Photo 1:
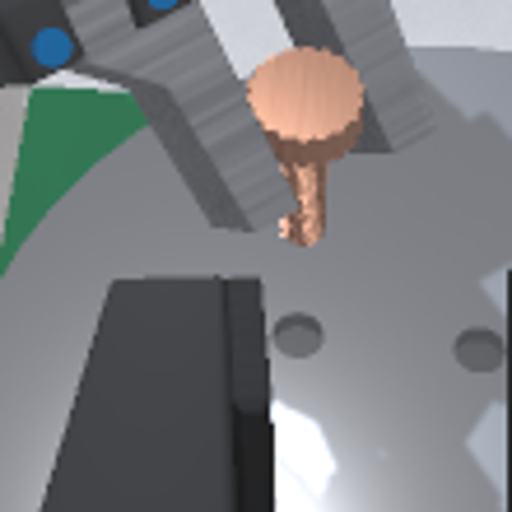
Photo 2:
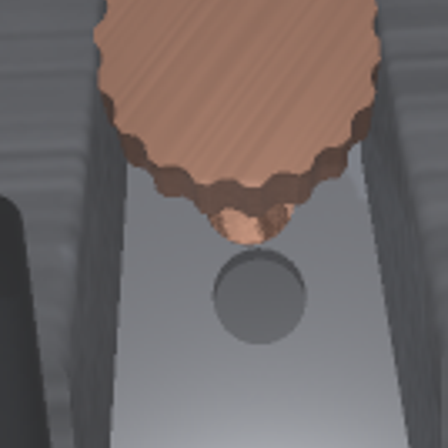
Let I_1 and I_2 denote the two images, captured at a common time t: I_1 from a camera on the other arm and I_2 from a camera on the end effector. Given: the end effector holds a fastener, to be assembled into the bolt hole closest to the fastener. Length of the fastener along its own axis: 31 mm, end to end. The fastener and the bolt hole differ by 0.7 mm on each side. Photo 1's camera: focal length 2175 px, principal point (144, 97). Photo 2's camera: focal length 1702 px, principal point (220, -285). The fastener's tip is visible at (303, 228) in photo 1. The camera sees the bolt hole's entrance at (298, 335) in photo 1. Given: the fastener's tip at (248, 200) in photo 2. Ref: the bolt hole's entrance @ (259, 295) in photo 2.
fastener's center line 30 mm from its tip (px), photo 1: (305, 96)
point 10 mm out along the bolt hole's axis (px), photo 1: (298, 300)
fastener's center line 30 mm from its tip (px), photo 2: (237, 46)
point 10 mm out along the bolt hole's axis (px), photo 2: (258, 267)
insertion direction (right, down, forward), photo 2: [0.03, 0.51, 0.86]
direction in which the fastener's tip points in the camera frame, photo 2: [0.03, 0.50, 0.86]
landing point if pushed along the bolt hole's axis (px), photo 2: (252, 295)
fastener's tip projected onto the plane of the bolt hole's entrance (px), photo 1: (301, 334)

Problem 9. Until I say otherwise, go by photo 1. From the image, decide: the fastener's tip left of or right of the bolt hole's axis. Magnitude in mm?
right, 0.5 mm

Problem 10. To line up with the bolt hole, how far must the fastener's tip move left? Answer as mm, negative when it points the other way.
0.5

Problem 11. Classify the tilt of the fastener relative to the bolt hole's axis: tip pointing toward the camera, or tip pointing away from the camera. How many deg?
toward, 0.5°

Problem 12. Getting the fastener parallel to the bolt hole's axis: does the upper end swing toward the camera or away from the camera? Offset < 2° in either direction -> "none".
none

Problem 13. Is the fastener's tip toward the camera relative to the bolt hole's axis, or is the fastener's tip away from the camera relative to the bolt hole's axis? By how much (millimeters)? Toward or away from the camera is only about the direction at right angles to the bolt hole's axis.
away, 0.2 mm
